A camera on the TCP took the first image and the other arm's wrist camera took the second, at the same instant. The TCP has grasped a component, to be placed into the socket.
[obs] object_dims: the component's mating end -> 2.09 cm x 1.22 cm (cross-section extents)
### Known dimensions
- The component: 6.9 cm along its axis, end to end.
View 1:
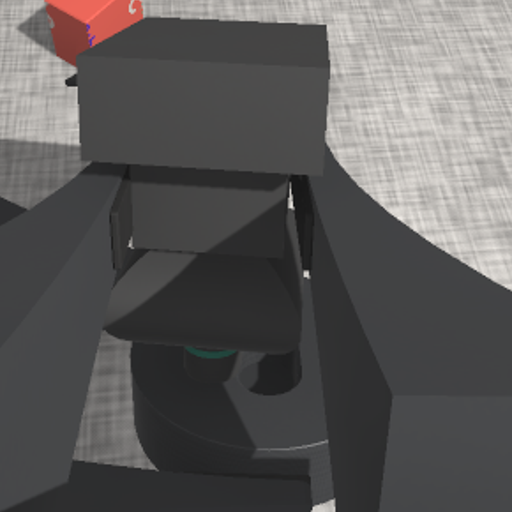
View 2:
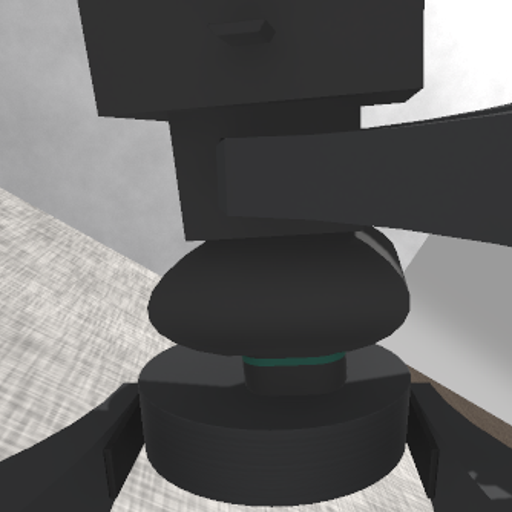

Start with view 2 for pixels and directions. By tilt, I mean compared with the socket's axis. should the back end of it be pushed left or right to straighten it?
right

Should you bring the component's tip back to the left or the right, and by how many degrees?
The left, 4°

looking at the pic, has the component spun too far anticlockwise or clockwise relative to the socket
clockwise

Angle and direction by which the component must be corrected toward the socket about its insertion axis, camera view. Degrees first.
6° counterclockwise

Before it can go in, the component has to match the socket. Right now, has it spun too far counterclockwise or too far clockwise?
clockwise

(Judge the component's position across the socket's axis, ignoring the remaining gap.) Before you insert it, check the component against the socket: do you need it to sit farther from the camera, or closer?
Farther

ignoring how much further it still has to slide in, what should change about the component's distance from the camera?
make it farther

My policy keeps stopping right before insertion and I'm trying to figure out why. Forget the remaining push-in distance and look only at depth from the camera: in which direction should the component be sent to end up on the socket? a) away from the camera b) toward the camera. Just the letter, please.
a

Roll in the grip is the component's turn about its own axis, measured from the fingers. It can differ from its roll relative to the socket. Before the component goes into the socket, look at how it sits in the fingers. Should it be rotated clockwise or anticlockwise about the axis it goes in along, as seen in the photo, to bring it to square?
It should be rotated anticlockwise.

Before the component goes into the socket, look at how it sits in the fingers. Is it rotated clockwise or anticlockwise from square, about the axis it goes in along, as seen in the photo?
It's rotated clockwise from square.
